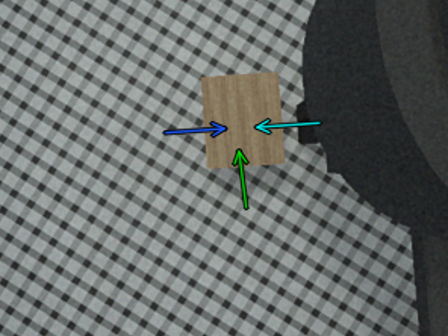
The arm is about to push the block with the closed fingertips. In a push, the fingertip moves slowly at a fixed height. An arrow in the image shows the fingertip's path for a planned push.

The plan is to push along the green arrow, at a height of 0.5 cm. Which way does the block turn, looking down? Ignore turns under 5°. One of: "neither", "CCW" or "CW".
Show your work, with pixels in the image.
The push goes from [246, 208] to [239, 151].
In the image, it goes mostly up.
The center of mass is at [238, 125].
The push's line passes through the center of mass.
Pushing up, through the center of mass, slides it with almost no turn.
Answer: neither
